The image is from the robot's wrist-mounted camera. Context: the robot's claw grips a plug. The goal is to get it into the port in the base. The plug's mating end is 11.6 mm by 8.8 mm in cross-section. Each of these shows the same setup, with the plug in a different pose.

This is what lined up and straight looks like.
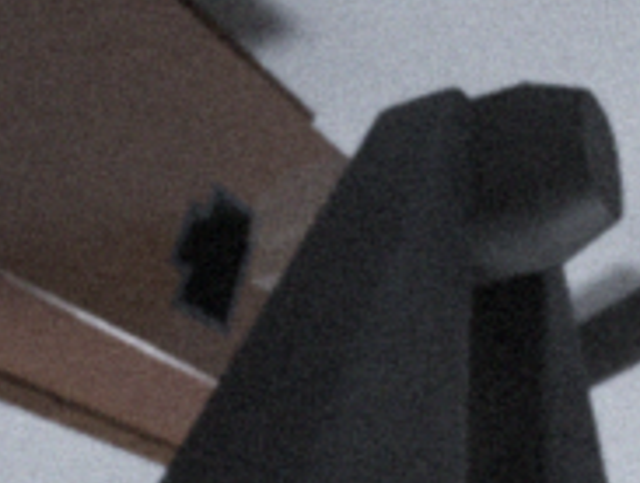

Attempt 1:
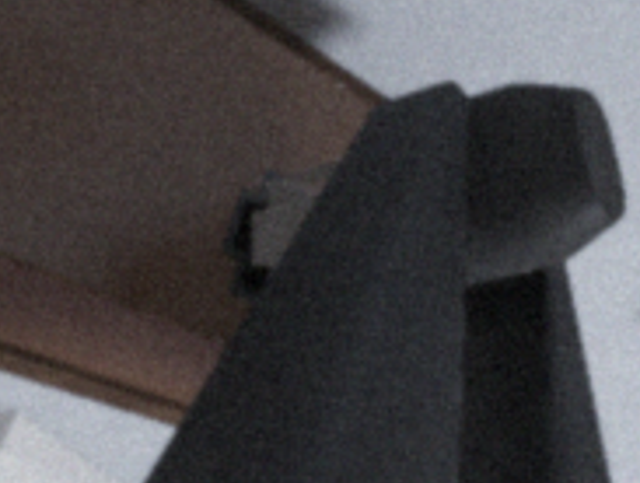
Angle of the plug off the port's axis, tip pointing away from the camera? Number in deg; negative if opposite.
-8.6
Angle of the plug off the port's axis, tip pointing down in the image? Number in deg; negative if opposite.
-7.6
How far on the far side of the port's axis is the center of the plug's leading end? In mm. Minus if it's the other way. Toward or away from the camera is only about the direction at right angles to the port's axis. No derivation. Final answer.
0

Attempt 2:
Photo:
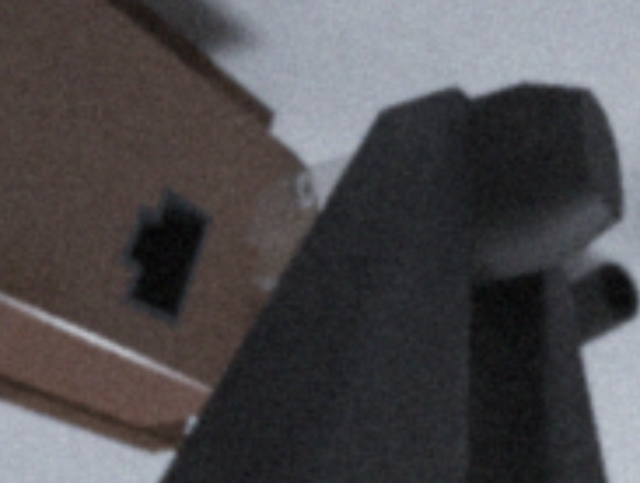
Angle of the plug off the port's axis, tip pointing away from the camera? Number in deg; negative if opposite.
0.1
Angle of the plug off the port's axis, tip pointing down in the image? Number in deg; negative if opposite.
0.1
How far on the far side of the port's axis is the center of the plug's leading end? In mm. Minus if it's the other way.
-4

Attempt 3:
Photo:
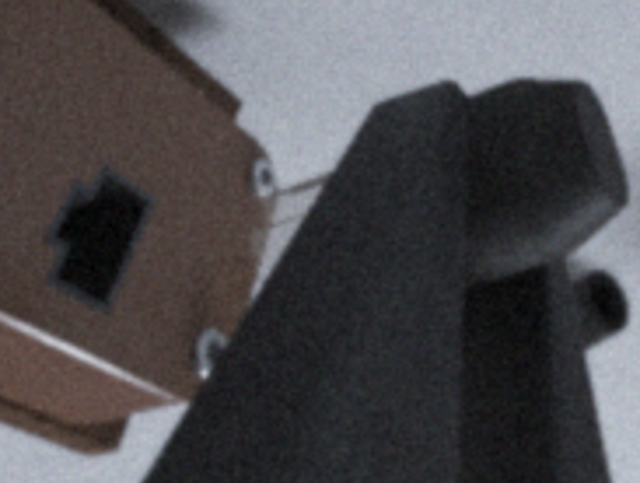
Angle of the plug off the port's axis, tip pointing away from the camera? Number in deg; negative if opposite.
-0.3
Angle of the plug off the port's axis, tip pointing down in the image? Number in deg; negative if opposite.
3.3
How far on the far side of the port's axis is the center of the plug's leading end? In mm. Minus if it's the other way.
4

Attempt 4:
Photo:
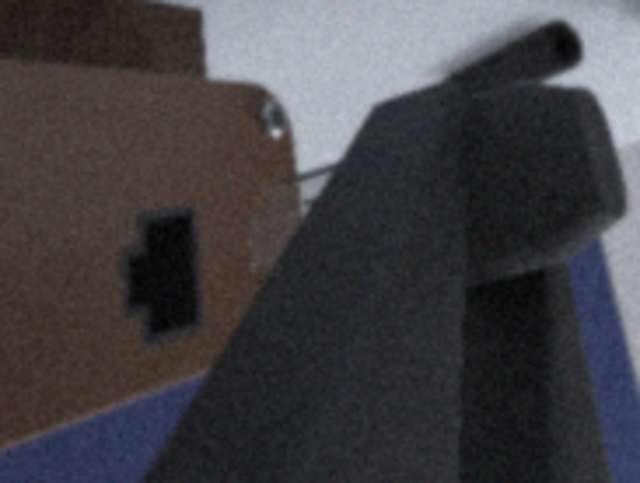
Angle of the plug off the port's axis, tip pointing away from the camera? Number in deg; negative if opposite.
0.0
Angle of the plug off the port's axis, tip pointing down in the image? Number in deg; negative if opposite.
0.3
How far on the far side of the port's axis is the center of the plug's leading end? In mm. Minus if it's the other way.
0

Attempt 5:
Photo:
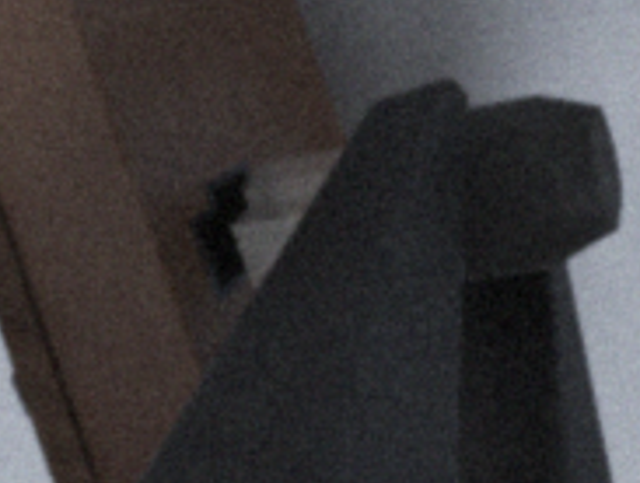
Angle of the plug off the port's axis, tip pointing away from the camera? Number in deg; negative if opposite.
-4.6
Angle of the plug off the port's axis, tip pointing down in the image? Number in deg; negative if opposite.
-5.2
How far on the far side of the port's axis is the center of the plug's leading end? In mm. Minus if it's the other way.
0

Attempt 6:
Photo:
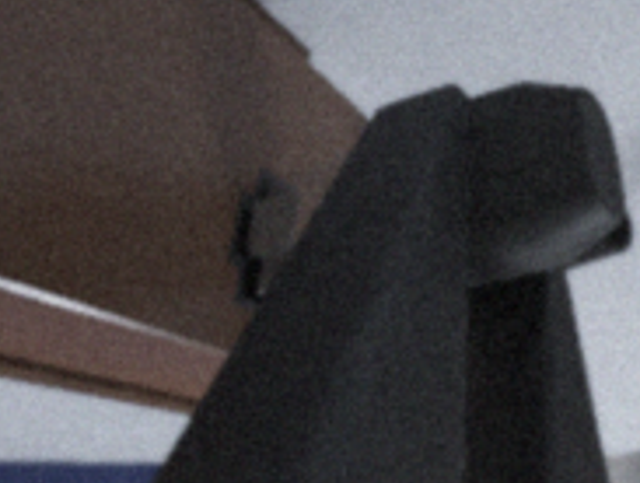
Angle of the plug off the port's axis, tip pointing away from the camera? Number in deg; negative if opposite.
6.8
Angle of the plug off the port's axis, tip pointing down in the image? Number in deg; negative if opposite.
5.5
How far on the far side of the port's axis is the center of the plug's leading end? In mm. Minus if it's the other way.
0

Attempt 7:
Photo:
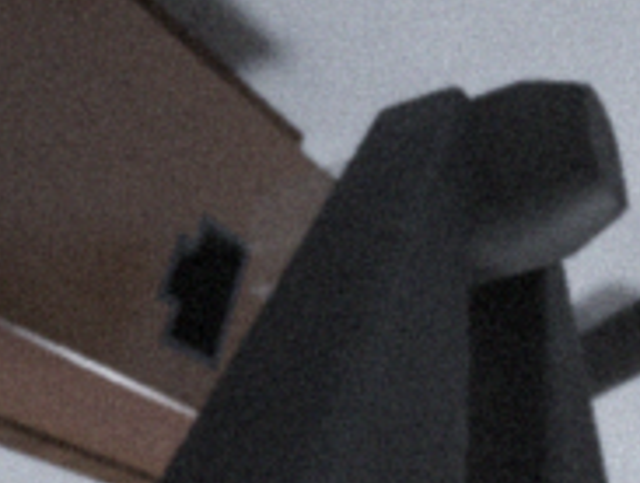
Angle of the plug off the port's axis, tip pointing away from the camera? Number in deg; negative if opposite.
-2.3
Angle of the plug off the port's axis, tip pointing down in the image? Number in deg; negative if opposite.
1.5
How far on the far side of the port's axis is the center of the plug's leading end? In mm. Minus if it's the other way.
-1
